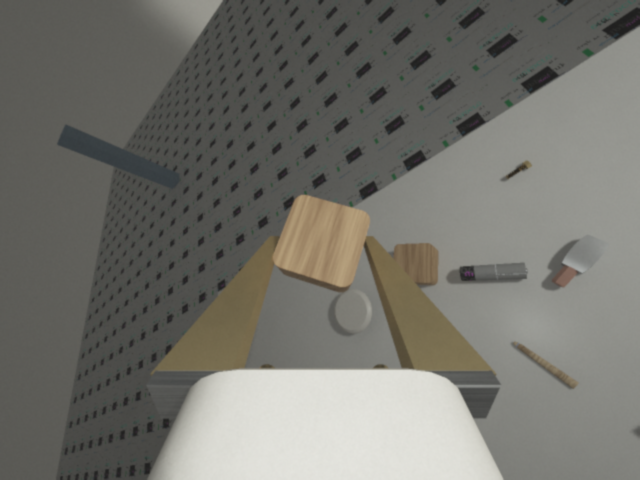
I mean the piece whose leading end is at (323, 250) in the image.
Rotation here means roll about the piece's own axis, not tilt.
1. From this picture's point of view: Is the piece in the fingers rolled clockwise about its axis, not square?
yes
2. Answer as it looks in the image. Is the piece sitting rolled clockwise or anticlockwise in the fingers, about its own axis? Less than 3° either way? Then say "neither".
clockwise
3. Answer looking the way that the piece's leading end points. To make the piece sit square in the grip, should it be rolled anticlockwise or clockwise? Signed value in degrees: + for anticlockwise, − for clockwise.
+18
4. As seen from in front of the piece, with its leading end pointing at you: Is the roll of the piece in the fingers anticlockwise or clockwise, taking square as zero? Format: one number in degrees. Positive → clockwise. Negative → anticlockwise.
-18
